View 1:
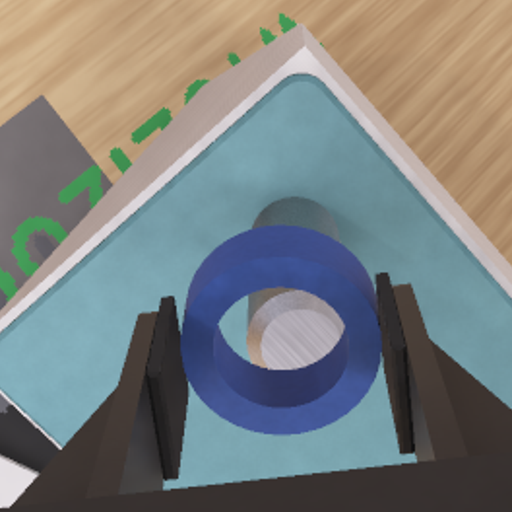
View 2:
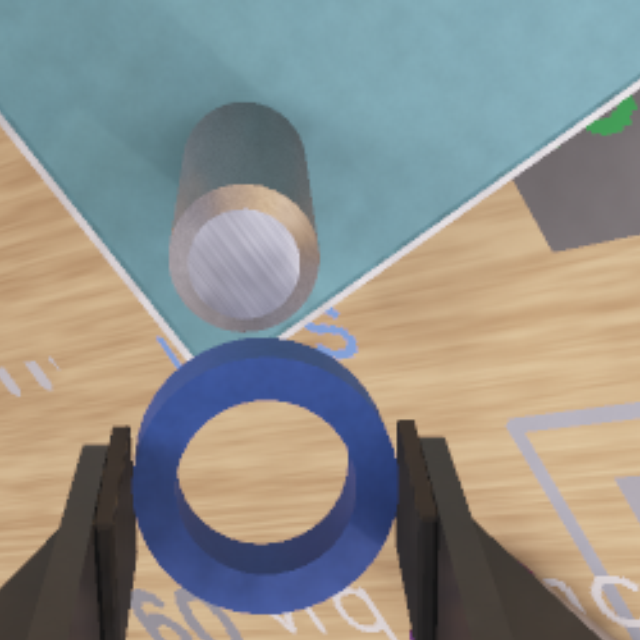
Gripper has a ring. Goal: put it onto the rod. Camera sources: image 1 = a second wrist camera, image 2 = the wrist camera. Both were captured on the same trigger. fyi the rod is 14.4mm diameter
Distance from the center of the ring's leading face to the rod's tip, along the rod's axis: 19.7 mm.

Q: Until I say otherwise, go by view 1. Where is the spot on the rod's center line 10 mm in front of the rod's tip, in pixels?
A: (302, 377)
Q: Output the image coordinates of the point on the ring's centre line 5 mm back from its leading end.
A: (281, 333)
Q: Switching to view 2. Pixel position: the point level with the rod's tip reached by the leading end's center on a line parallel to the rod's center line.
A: (260, 389)
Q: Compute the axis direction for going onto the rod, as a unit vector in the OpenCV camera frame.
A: [-0.04, -0.41, 0.91]
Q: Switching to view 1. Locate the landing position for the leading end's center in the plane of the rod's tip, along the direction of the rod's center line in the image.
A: (280, 258)
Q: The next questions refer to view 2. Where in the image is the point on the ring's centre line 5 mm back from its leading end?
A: (264, 477)
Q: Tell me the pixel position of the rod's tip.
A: (244, 264)
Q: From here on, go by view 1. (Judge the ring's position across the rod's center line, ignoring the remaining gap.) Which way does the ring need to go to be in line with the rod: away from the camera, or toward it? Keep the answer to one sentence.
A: It needs to go away from the camera.
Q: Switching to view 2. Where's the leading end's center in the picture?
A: (262, 461)
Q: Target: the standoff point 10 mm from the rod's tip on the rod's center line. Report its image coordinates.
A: (243, 293)
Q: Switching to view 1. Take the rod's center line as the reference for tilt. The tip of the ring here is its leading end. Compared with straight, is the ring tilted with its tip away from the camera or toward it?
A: It's tilted with its tip toward the camera.
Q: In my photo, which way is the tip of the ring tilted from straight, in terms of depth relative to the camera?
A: Toward the camera
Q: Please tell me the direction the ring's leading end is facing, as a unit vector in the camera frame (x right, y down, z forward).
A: [-0.02, -0.50, 0.86]
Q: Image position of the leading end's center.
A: (282, 313)
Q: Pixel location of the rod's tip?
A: (301, 346)
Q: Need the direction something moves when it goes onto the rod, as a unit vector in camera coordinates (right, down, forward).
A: [-0.04, -0.41, 0.91]
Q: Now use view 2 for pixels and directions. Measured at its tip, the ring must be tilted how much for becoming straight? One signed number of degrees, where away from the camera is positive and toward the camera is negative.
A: -6°
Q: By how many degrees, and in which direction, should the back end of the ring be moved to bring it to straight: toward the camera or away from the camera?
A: 6°, away from the camera
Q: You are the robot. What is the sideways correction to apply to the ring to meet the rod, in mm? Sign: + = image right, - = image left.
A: -1.5 mm
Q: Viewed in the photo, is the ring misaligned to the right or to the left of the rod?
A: Right
